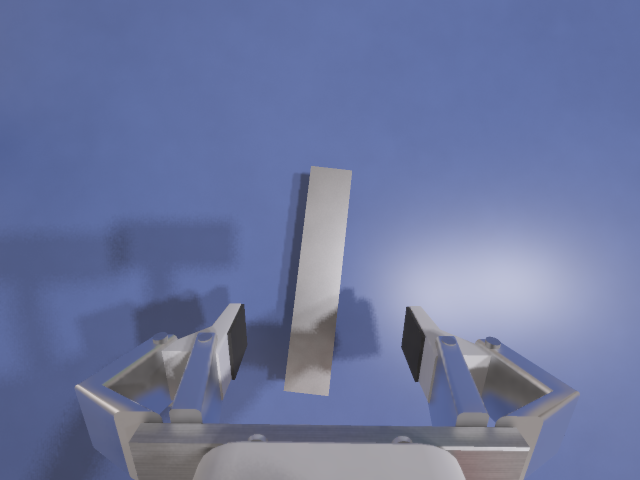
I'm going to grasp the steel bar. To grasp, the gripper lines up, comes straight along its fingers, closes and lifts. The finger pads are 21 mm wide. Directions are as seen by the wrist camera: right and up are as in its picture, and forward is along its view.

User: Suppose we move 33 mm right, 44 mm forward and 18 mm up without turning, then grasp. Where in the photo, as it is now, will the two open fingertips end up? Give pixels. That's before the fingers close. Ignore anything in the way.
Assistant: [321, 271] and [438, 273]

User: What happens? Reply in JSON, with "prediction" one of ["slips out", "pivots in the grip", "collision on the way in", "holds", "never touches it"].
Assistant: {"prediction": "collision on the way in"}

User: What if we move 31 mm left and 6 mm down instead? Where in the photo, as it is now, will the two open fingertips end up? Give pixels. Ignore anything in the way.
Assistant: [176, 338] and [333, 341]

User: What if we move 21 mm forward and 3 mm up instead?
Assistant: [256, 307] and [391, 309]
